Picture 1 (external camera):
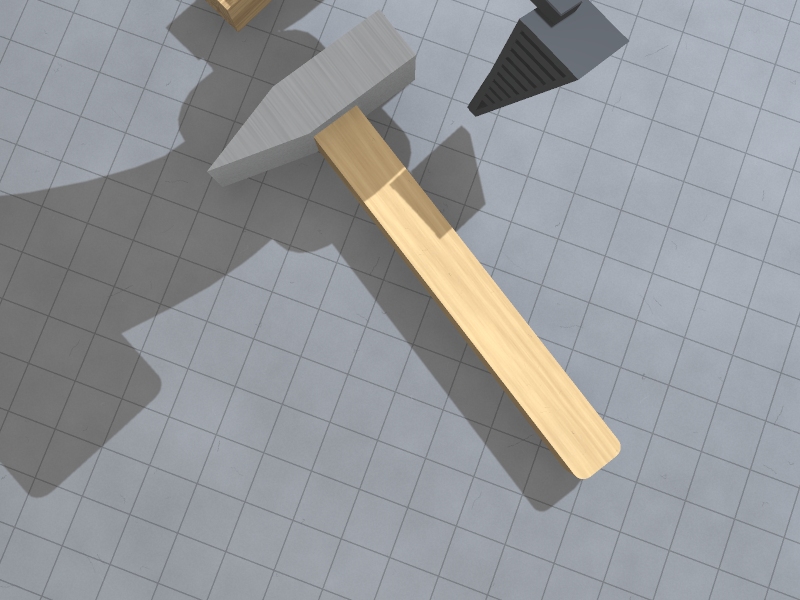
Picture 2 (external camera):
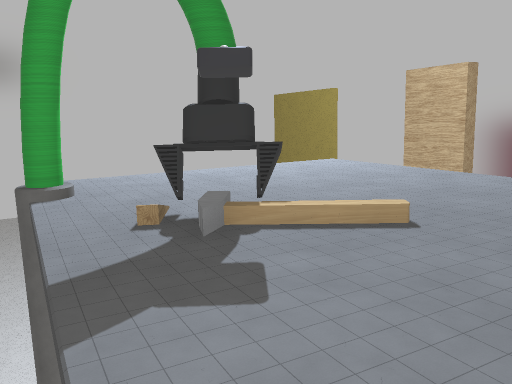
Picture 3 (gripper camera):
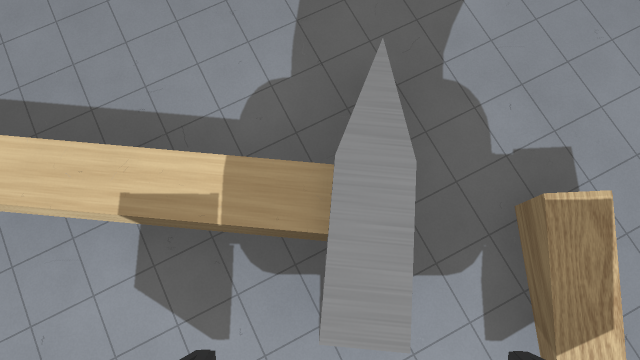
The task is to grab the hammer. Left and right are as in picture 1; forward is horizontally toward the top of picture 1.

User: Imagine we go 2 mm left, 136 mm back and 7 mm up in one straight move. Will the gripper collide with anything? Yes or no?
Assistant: Yes
